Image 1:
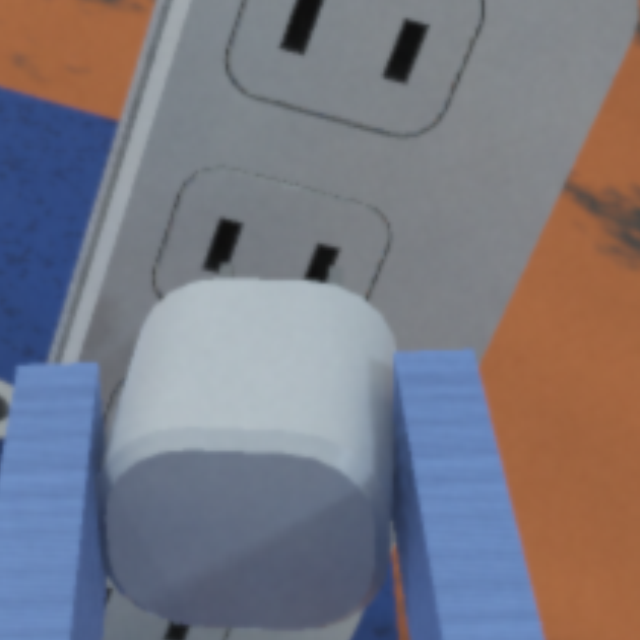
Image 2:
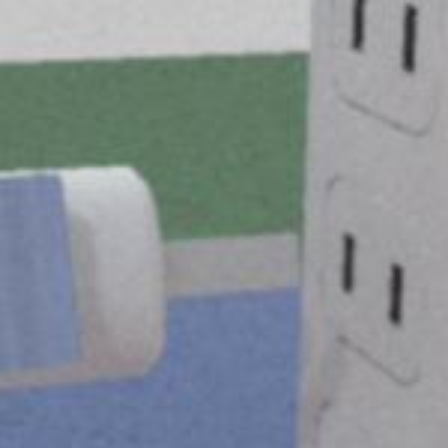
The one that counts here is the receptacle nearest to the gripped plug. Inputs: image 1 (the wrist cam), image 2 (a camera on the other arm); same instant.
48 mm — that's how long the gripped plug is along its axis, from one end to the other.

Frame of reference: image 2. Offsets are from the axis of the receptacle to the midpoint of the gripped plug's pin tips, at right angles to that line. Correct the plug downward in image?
Yes
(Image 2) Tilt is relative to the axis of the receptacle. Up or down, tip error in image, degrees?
Down 2.8°
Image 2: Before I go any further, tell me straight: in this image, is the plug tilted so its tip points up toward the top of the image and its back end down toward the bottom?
No
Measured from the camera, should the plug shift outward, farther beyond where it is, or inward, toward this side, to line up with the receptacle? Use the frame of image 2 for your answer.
Outward
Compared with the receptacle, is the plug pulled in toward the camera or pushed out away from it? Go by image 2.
Pulled in
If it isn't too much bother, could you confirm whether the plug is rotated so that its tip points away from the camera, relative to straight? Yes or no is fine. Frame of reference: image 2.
No
